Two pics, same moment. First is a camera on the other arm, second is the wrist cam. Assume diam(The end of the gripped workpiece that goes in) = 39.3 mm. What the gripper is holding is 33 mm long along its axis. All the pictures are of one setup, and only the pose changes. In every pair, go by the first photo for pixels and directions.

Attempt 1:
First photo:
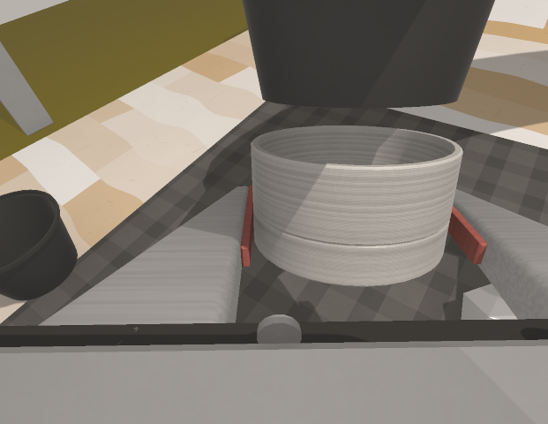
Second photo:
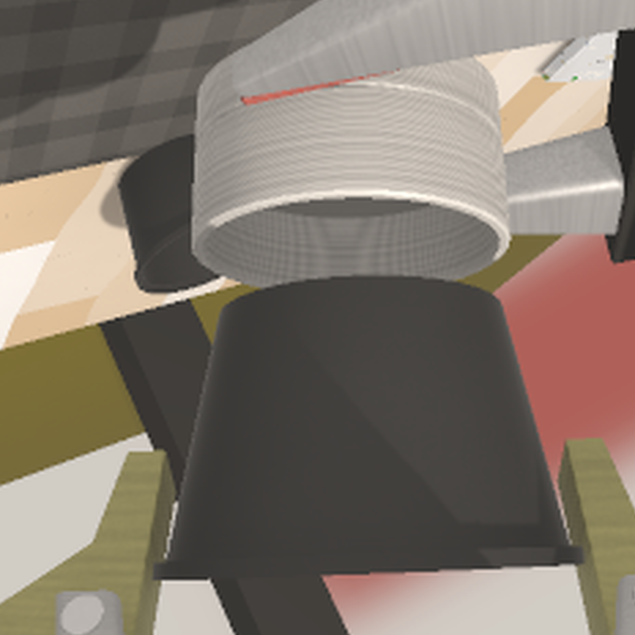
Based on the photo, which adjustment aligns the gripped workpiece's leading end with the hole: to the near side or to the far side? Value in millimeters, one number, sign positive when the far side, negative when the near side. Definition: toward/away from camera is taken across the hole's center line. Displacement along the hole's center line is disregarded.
+1.2

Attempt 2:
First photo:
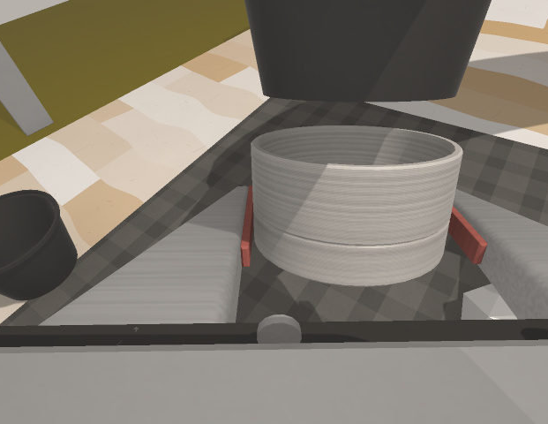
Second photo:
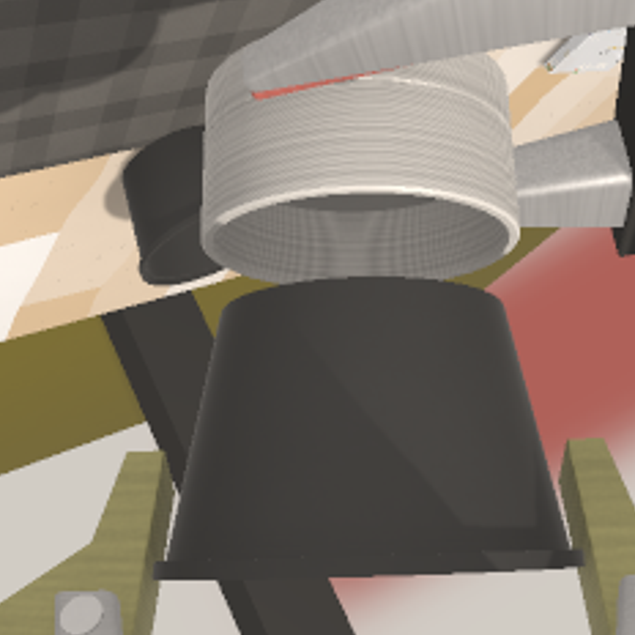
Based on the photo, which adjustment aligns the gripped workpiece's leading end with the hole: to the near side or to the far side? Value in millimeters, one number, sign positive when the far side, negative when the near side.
0.0

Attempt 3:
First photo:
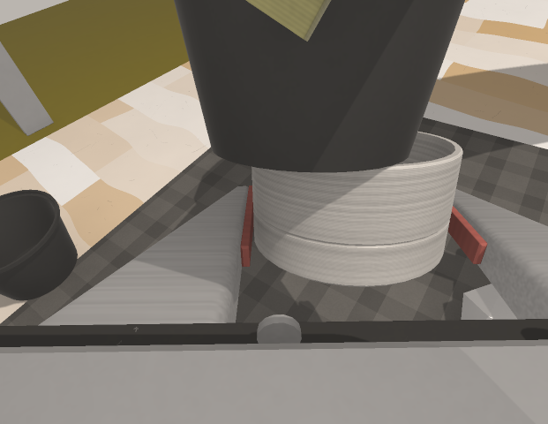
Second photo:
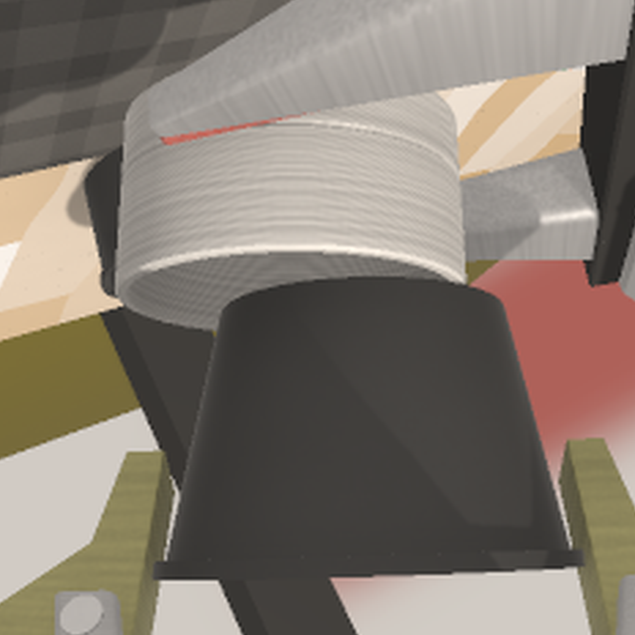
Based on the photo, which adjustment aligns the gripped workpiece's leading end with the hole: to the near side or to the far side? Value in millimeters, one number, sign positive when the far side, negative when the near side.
+8.8

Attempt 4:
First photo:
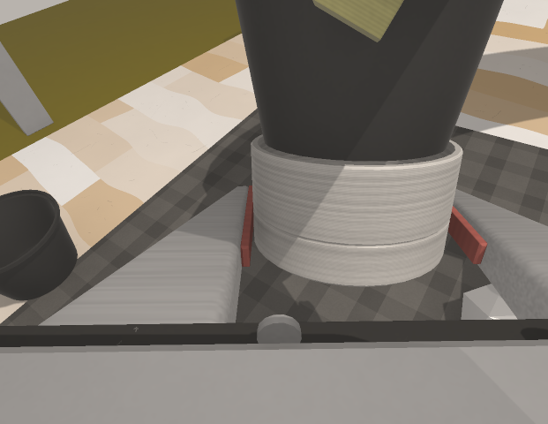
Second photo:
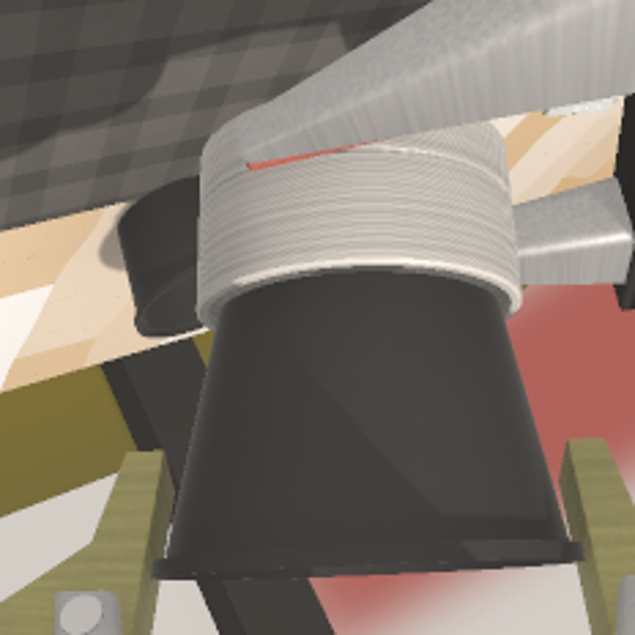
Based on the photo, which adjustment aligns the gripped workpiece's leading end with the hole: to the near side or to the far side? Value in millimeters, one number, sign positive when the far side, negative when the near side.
0.0

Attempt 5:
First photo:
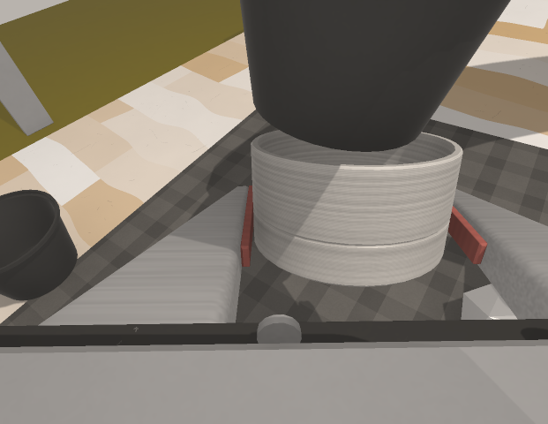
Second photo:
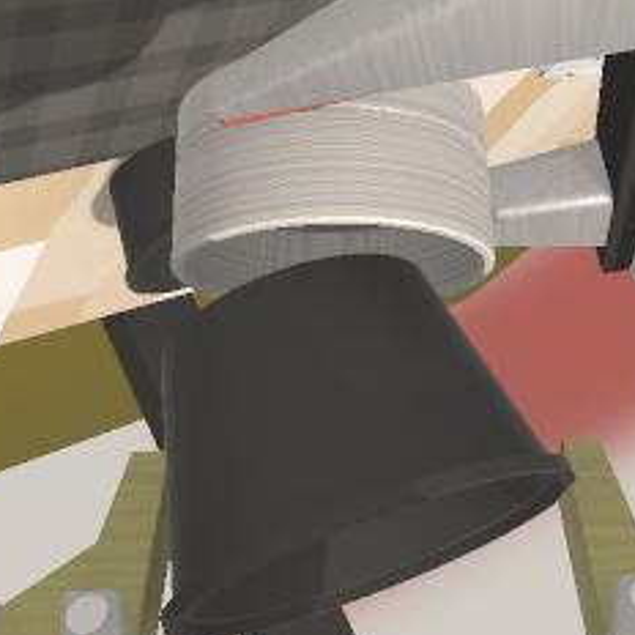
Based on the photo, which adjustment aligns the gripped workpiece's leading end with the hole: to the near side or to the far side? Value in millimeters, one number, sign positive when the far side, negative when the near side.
-5.4

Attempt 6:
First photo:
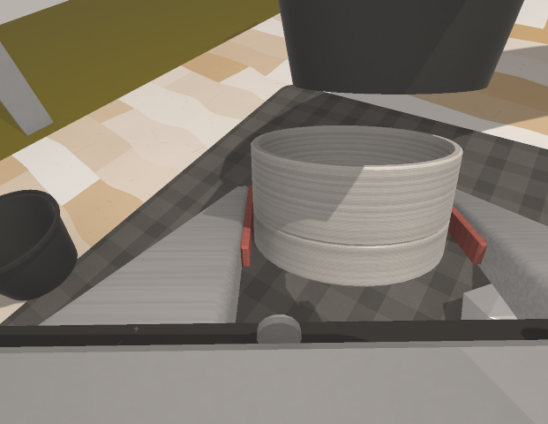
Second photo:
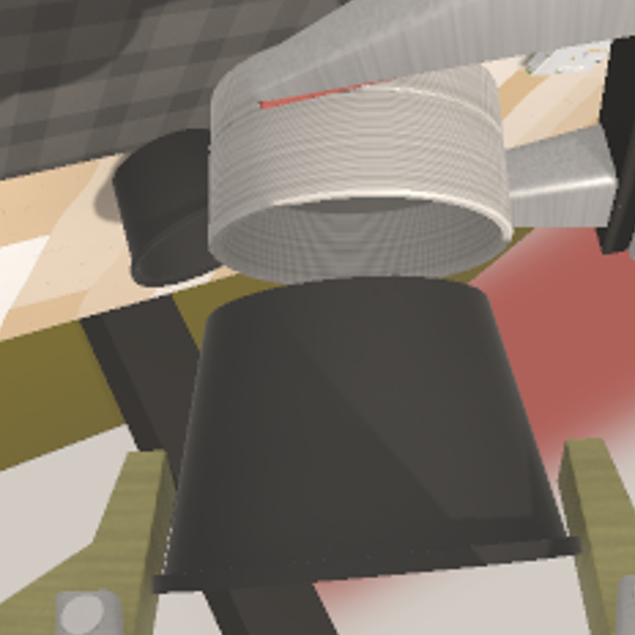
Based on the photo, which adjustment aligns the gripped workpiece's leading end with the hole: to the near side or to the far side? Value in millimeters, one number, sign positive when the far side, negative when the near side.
-2.8
